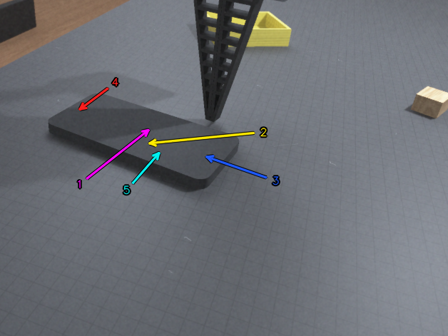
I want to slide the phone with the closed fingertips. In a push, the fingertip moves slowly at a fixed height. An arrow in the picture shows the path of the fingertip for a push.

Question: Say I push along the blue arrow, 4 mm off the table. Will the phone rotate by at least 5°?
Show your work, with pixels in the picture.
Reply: The push goes from (266, 177) to (207, 156).
In the picture, it goes mostly left.
The center of mass is at (141, 134).
The push's line passes through the center of mass.
Pushing left, through the center of mass, slides it with almost no turn.
Answer: No
